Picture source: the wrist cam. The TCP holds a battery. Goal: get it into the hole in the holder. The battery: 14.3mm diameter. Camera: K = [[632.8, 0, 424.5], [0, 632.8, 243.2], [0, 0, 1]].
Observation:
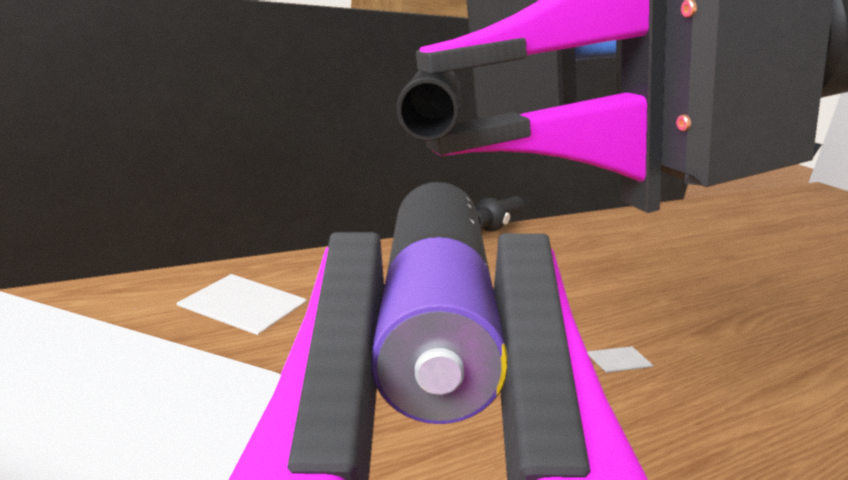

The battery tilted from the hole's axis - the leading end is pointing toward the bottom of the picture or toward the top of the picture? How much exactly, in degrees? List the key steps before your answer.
Leading end at [437, 220]
50 mm back along its center line: [439, 368]
If it were straight, that would be at [409, 374]
The difference has a component of 7.2 px toward the top of the picture
At about 8.31 px/mm, that's 7.2 / 8.31 = 0.9 mm
Its tail end leans asin(0.9 / 50) = 1° that way, so its leading end points toward the bottom of the picture
Final answer: Down, 1°

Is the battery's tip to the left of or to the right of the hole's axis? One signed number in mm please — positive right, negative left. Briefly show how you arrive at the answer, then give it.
Leading end at [437, 220], hole at [427, 110]
Gap along the axis ≈ 69.2 mm
Pushed straight in, it lands at [452, 141]
Its miss has a component of 24.9 px right
Scale that way ≈ 3.6 px/mm
Offset = 24.9 / 3.6 = 6.9 mm
Final answer: 6.9

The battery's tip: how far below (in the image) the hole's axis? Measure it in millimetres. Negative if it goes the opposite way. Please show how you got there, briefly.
Leading end at [437, 220], hole at [427, 110]
Gap along the axis ≈ 69.2 mm
Pushed straight in, it lands at [452, 141]
Its miss has a component of 30.9 px toward the bottom of the picture
Scale that way ≈ 3.61 px/mm
Offset = 30.9 / 3.61 = 8.6 mm
Final answer: 8.6
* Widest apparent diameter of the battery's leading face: 80 px
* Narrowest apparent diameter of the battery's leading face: 76 px
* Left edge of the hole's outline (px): [400, 109]
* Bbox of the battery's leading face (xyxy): [397, 182, 477, 257]
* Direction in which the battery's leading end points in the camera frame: [0.01, -0.34, 0.94]
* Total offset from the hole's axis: 11.0 mm
